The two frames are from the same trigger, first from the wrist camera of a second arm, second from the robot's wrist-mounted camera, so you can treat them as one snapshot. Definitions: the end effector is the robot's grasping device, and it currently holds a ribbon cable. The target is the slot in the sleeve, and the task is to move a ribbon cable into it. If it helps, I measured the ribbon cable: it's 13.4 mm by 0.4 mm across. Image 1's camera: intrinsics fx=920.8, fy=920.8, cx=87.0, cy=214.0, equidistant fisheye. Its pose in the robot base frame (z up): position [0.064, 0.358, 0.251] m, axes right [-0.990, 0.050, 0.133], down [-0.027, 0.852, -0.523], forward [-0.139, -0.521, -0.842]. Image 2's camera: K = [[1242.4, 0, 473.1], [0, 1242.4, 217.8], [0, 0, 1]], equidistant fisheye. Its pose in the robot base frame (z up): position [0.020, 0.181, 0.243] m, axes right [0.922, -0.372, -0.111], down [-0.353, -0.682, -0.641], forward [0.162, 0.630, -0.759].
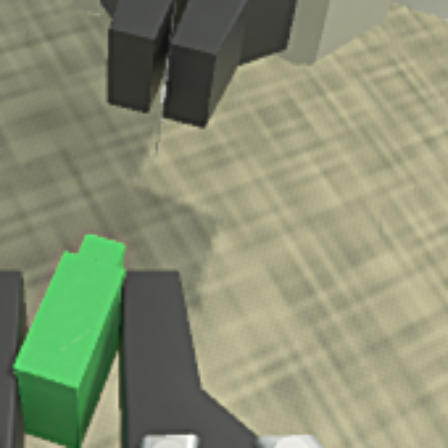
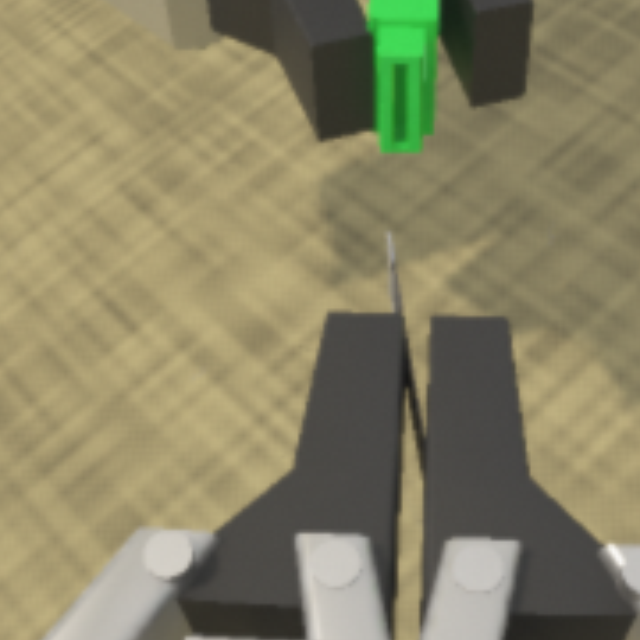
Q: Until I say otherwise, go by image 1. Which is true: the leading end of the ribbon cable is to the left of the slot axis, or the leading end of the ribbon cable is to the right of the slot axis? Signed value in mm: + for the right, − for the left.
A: -0.7

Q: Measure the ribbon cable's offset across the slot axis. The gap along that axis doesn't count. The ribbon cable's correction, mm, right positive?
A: 0.7 mm

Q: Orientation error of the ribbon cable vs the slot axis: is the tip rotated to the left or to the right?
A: Right

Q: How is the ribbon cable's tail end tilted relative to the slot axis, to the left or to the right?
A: Left

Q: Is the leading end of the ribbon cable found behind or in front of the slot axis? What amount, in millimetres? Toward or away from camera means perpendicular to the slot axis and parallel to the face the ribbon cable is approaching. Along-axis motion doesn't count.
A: In front, 2.4 mm

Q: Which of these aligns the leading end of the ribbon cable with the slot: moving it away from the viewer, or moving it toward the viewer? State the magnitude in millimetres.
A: Away, 2.4 mm

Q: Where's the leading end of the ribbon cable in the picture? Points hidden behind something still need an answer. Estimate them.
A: (158, 131)

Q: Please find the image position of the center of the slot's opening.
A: (105, 273)

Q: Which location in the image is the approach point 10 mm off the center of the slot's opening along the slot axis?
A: (126, 222)

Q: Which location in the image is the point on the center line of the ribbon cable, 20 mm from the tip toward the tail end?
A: (170, 47)

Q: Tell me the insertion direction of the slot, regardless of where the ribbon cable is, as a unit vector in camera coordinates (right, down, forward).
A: [-0.33, 0.76, -0.56]

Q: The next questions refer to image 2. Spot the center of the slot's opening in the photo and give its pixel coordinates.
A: (400, 107)

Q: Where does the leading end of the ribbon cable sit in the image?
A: (390, 269)

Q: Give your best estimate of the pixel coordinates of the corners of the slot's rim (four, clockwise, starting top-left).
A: (393, 66), (407, 66), (407, 145), (394, 144)

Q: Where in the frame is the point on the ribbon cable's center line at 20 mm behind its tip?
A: (417, 421)

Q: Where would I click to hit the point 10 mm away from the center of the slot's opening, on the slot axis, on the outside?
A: (396, 165)

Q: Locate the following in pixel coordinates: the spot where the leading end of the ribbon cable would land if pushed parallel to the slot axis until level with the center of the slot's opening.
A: (401, 93)

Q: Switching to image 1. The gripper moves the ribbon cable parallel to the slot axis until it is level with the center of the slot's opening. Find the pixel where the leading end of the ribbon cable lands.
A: (104, 263)
